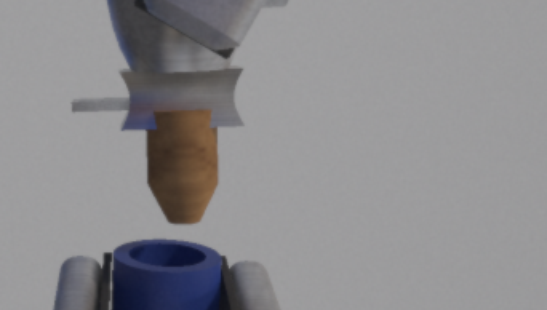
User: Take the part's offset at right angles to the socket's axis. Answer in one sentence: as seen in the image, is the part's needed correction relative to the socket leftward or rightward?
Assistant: Its needed correction is leftward.

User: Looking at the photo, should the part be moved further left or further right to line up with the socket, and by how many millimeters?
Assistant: Further left, 2.7 mm

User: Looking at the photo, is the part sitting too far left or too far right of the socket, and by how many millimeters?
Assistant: Too far right, 2.7 mm

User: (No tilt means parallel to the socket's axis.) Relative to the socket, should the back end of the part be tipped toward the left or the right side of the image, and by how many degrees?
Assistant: Toward the right side, 4 degrees
